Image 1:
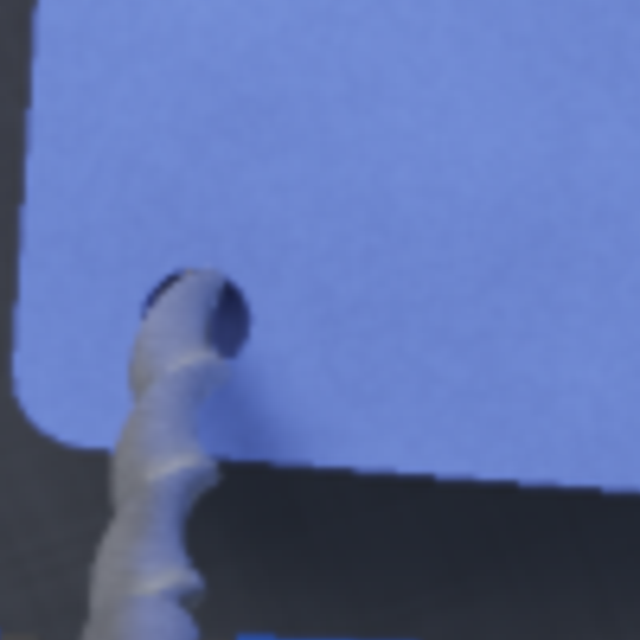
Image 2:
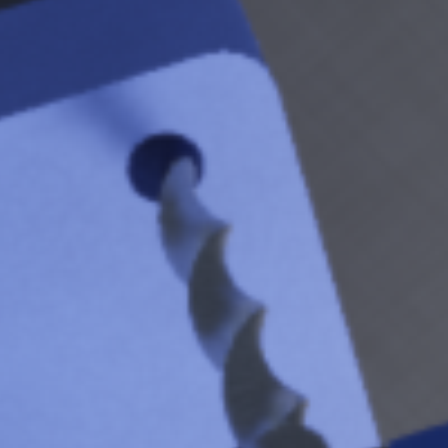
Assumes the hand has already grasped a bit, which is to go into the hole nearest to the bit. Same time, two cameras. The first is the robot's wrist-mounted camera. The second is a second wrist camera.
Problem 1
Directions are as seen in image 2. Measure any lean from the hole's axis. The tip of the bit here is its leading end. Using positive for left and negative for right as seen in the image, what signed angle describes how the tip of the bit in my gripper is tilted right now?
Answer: 2°

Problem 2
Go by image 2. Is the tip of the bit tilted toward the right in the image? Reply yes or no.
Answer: no

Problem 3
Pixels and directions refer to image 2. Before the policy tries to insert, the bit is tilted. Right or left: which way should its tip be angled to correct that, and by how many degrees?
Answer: Right, 2 degrees

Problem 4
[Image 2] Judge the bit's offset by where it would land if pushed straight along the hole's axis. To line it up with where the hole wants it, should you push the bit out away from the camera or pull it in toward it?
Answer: Pull in

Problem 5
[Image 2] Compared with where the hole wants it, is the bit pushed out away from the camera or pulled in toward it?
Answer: Pushed out
